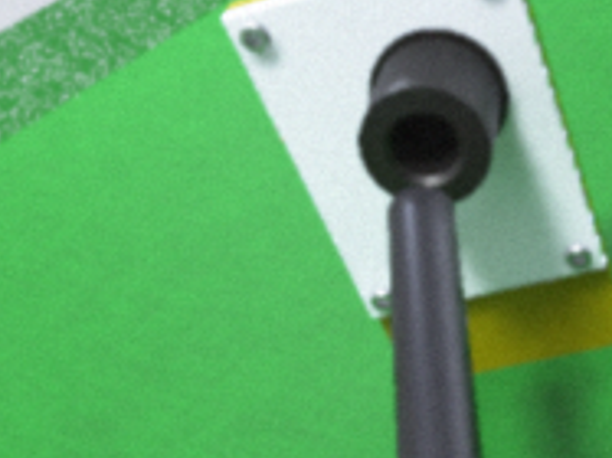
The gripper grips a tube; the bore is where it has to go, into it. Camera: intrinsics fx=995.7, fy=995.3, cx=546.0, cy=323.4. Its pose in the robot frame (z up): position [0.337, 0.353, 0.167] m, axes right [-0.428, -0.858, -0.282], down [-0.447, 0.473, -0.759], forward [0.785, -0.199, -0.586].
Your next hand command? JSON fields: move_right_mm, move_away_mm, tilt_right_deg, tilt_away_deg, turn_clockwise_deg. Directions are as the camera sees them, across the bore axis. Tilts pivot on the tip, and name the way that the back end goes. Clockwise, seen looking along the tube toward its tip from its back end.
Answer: {"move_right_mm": -2.4, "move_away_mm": -7.0, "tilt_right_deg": -12, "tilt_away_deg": -5, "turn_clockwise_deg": 0}
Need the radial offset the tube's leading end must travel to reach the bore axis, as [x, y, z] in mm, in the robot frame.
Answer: [-0.9, -1.6, 7.1]
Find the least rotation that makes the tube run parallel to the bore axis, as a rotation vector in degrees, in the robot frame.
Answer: [5, 10, -7]
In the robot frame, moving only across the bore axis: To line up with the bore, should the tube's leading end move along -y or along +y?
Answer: -y
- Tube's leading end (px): (420, 213)
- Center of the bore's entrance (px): (424, 149)
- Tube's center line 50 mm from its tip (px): (436, 411)
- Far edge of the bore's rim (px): (417, 178)
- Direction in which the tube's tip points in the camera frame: [-0.14, -0.72, 0.68]
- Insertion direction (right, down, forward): [0.03, -0.62, 0.78]
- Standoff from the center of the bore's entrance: 12.4 mm
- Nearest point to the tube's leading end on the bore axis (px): (416, 180)
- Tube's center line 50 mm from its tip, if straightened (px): (378, 381)
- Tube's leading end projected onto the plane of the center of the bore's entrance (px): (428, 181)
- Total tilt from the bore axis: 13°
